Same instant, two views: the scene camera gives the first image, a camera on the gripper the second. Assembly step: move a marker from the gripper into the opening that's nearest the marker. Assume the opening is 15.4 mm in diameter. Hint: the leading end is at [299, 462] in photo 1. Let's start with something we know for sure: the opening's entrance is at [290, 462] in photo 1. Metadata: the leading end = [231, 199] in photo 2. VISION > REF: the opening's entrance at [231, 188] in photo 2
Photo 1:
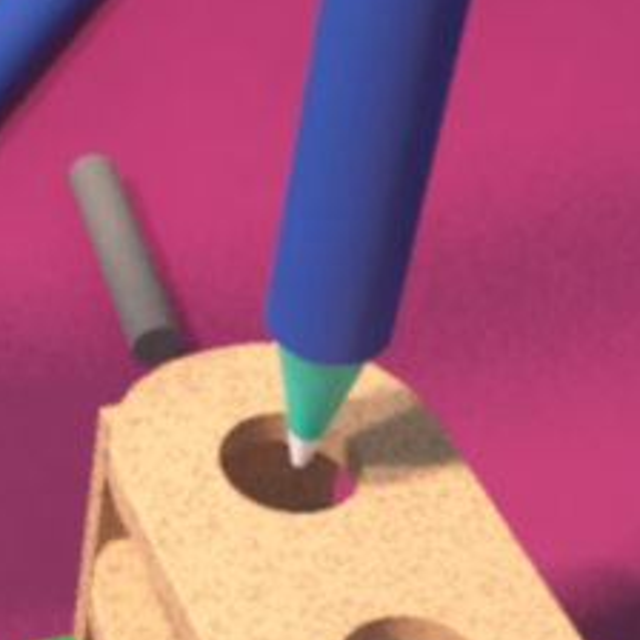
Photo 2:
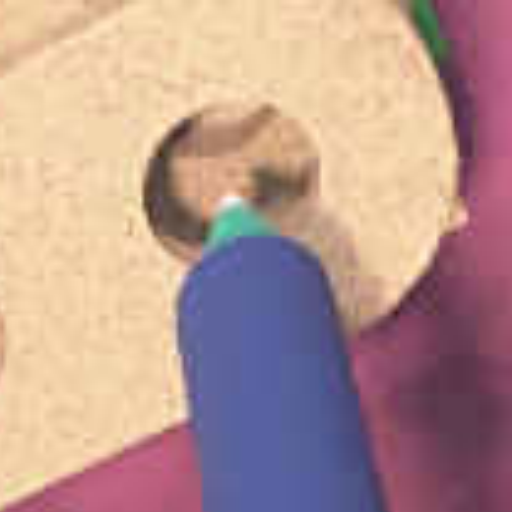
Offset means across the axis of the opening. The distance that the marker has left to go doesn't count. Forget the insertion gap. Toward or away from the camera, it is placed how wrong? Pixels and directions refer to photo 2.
Too far away from the camera
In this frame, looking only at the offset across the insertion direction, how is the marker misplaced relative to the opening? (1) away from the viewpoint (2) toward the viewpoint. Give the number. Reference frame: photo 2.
1
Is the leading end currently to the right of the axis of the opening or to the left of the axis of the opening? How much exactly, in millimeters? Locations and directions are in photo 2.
Left, 0.2 mm
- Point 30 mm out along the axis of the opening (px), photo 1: [336, 236]
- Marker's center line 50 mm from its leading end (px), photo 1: [382, 63]
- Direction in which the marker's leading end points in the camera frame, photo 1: [-0.12, 0.71, 0.70]
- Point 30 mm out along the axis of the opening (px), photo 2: [270, 364]
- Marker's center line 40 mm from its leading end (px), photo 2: [280, 442]
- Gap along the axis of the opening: 0.2 mm
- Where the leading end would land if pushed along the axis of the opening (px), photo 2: [231, 198]
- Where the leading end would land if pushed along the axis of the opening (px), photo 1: [299, 463]
